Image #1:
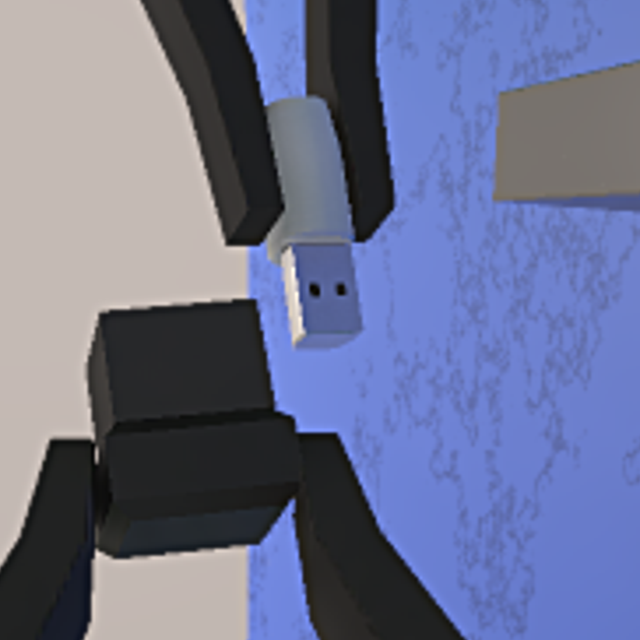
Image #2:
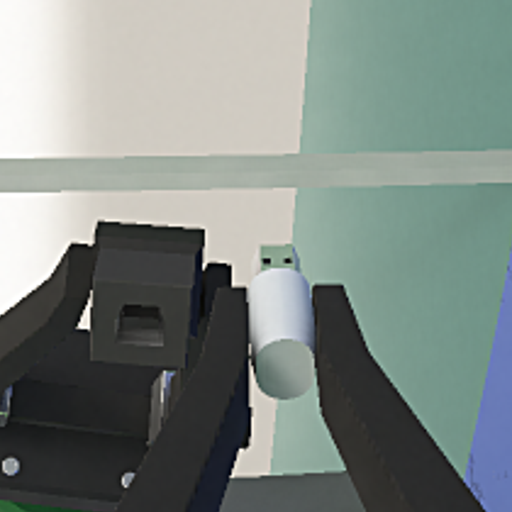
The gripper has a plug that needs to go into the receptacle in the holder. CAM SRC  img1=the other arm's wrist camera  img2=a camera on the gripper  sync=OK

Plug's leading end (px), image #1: (324, 341)
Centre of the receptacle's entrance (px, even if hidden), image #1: (168, 332)
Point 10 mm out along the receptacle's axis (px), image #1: (155, 252)
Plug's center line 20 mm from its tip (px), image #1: (302, 193)
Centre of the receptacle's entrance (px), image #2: (140, 325)
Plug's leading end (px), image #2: (275, 262)
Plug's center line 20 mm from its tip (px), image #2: (281, 327)
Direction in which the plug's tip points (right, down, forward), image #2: [0.03, -0.40, 0.91]
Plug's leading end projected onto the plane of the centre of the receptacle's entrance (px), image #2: (275, 255)
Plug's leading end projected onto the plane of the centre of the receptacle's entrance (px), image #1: (328, 362)
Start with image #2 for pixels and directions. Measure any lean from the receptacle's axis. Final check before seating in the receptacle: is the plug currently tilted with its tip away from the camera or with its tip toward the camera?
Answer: It is tilted with its tip 5° toward the camera.
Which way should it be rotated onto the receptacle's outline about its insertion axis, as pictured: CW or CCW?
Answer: CW
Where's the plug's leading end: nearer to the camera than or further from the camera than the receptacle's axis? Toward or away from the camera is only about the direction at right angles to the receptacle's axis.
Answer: Nearer
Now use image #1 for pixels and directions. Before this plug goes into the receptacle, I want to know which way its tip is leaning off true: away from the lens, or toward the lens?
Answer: Away from the lens
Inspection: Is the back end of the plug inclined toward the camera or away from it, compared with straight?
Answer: The back end is inclined 5° toward the camera.
